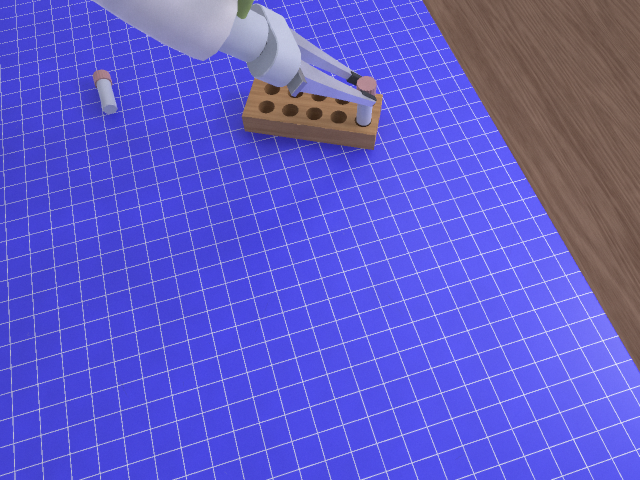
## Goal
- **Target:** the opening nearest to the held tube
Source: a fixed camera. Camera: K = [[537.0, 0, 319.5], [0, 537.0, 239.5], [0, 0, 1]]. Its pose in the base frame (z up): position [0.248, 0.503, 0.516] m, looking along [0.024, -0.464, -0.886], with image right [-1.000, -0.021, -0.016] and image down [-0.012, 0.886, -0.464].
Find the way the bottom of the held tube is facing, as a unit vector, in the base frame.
[0.00, 0.00, -1.00]
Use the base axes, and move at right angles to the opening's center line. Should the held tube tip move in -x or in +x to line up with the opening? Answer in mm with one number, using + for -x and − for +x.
-0.5
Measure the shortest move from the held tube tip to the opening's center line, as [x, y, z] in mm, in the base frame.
[0.5, -0.6, 0.0]
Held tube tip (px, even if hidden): [363, 120]
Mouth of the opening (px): [363, 120]
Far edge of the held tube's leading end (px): [364, 115]
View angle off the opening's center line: 40 deg
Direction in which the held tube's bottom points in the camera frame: [0.01, 0.46, 0.89]
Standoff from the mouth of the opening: 1.1 mm
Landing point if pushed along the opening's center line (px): [363, 120]
